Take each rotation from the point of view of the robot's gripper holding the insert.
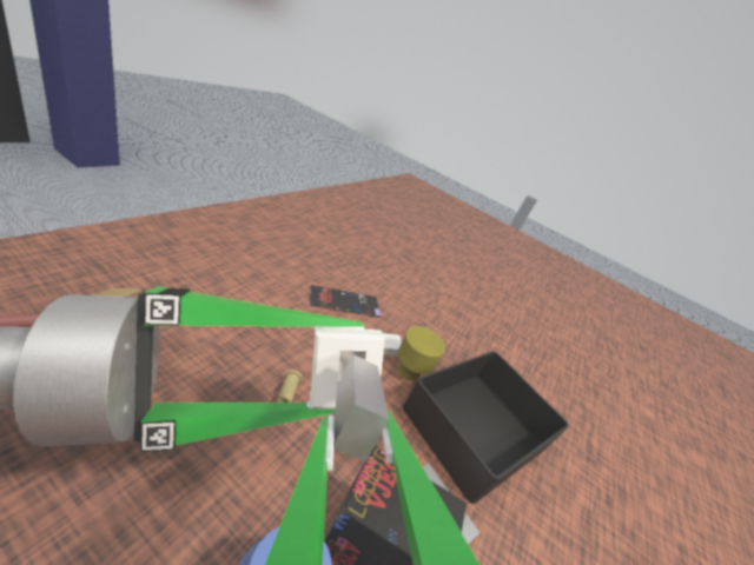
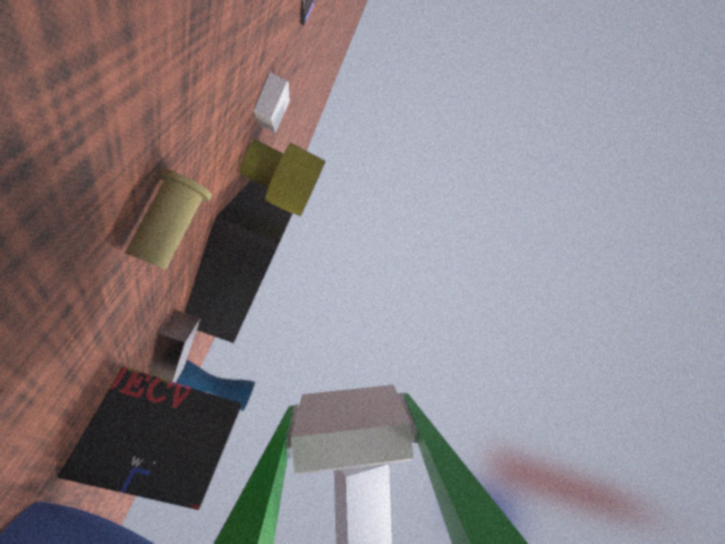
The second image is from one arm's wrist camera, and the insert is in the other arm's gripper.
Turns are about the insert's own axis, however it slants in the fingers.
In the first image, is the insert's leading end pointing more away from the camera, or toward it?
away
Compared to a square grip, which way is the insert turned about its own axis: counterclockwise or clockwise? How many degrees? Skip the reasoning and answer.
30.7° clockwise
